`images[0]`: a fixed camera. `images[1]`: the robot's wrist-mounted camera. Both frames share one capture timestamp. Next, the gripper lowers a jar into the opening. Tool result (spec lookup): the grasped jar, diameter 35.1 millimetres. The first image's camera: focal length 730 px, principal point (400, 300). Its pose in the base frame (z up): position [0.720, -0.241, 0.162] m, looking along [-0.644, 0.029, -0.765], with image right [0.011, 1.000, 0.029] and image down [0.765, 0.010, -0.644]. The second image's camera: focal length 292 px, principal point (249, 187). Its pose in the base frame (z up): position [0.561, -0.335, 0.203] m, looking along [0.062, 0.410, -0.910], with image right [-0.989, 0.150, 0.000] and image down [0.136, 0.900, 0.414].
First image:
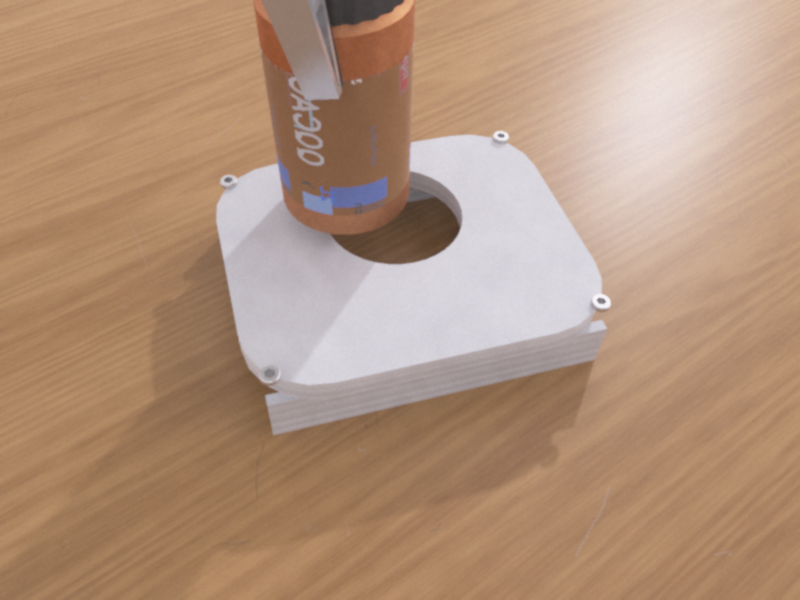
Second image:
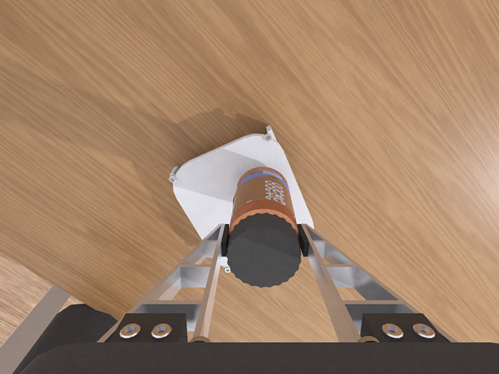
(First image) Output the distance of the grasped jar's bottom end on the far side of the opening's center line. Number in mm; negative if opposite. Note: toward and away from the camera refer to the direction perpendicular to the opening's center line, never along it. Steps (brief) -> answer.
The first image: leading end at (346, 194), opening at (393, 214)
The second image: leading end at (262, 190), opening at (259, 205)
Let g be the gap along the axis, d the offset away from the first image's camera, and s the offset to the right in the first image
s ≈ -13.3 mm
In the first image it looks 5.1 mm out along the axis: 0.73 g + 0.68 d + 0.03 s = 5.1
In the second image it looks 2.4 mm across the axis (right is positive): 1.0 d + 0.09 s = 2.4
Solving: g = 4.2 mm, d = 3.6 mm
=> +3.6

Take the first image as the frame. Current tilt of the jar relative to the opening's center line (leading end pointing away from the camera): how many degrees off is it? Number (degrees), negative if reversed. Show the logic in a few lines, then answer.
If it were straight, the jar would be seen about 48° from end-on
It's seen about 47° from end-on
Its rear end leans 48 - 47 = 1° towards the camera, so its leading end points away from the camera
=> +1

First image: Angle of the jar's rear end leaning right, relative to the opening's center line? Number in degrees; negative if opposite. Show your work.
Leading end at (346, 194)
50 mm back along its center line: (336, 32)
If it were straight, that would be at (340, 28)
The difference has a component of 3.7 px left
At about 4.41 px/mm, that's 3.7 / 4.41 = 0.8 mm
Its rear end leans asin(0.8 / 50) = 1° that way, so its leading end points right
=> -1
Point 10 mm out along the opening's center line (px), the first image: (394, 187)
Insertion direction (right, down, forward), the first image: [-0.03, 0.64, 0.76]
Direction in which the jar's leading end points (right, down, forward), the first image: [-0.01, 0.62, 0.78]
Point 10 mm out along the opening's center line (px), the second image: (260, 212)
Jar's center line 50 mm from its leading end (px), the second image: (263, 230)
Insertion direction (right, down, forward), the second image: [0.00, -0.41, 0.91]
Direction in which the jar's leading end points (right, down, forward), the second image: [0.03, -0.40, 0.91]
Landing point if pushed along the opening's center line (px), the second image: (262, 187)
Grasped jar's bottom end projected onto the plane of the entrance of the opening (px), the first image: (346, 205)

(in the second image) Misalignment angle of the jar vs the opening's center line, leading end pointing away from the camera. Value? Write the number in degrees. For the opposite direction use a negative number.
+1

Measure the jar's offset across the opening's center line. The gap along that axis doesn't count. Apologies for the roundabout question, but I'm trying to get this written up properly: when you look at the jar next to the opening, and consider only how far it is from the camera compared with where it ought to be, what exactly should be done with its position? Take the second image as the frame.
Move it farther from the camera

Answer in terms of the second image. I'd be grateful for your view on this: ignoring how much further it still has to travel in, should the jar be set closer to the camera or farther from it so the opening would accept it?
farther

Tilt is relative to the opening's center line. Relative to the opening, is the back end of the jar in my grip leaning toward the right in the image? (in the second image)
No

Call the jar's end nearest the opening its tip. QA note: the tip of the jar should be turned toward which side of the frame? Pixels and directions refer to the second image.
Left
